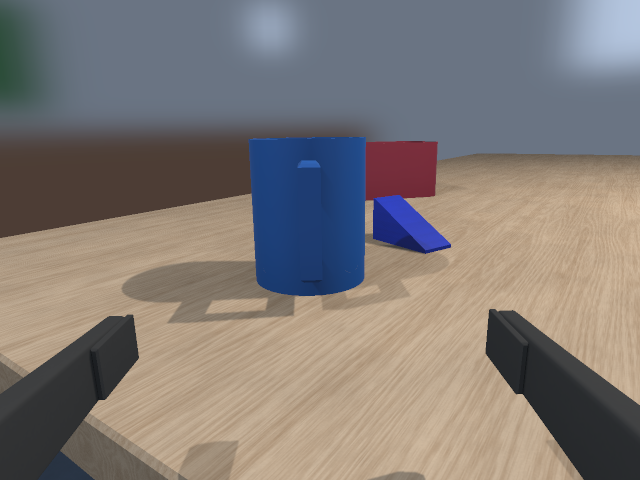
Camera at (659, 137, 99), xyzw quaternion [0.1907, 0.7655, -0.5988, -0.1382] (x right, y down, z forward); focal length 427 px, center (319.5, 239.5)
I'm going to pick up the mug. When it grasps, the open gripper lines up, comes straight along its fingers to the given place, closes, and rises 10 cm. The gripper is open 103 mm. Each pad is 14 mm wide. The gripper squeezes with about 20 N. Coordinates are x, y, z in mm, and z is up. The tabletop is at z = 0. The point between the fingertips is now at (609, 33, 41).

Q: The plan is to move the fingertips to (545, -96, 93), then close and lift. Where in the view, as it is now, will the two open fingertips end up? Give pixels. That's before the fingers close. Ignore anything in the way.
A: (224, 143) and (398, 140)

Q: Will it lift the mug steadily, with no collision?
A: No.

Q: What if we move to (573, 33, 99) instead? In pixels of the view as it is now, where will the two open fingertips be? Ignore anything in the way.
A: (244, 133) and (588, 127)

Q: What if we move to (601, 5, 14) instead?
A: (164, 367) and (438, 364)

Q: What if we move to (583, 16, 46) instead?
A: (211, 286) and (503, 282)

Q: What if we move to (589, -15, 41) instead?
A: (179, 278) and (430, 275)
